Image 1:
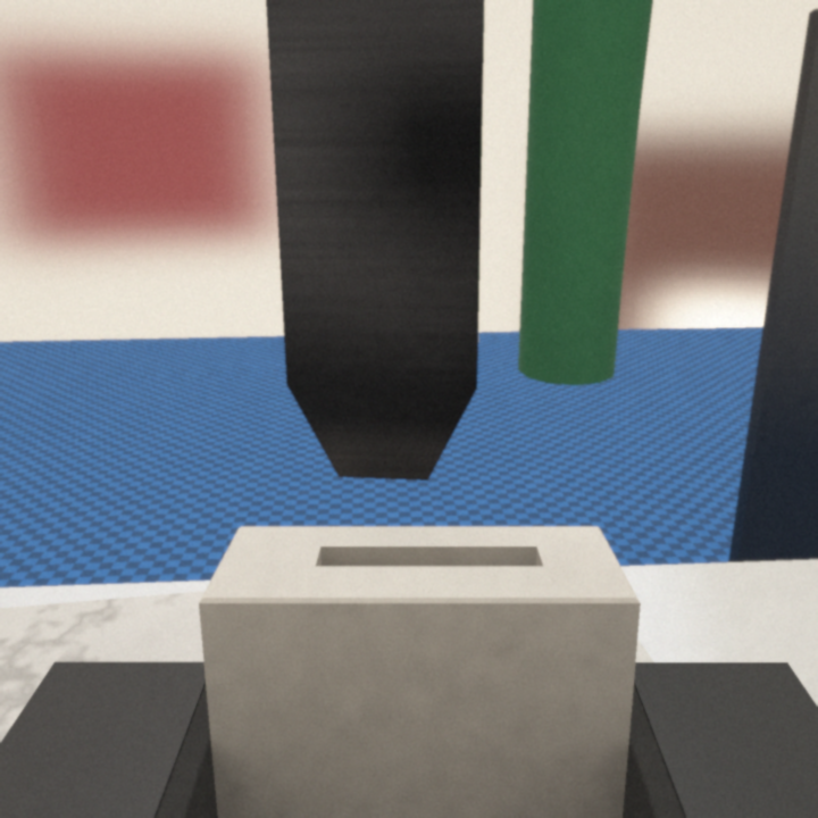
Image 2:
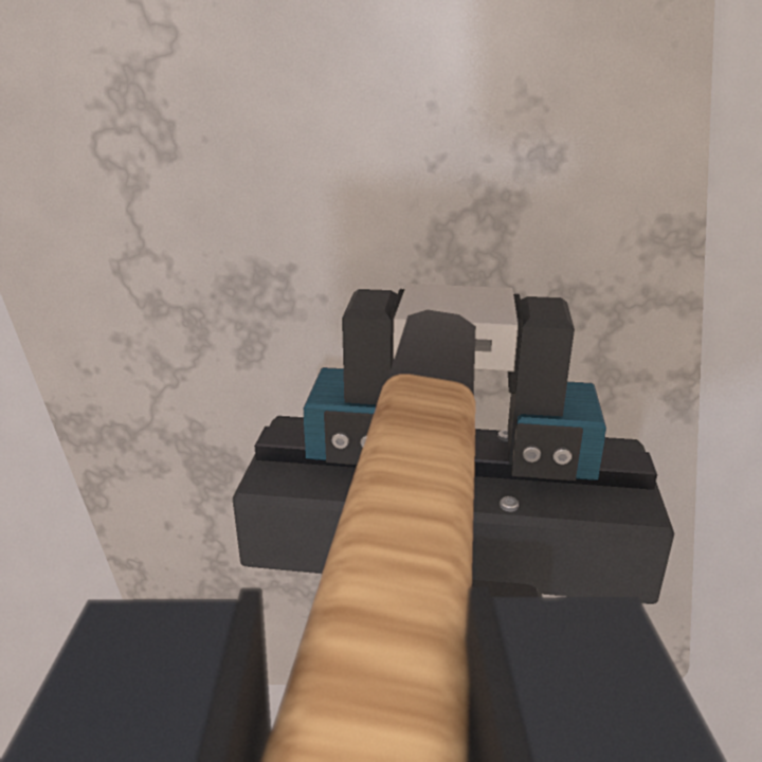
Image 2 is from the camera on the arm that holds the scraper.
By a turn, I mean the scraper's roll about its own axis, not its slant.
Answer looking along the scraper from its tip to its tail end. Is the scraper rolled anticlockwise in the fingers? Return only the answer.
Yes

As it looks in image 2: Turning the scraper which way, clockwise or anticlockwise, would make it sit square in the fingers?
Anticlockwise

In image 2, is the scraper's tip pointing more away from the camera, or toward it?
Away

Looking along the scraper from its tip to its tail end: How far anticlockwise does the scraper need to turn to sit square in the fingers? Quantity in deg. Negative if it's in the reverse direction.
-6

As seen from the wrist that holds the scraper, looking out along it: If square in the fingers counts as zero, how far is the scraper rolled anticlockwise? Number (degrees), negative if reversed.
-6
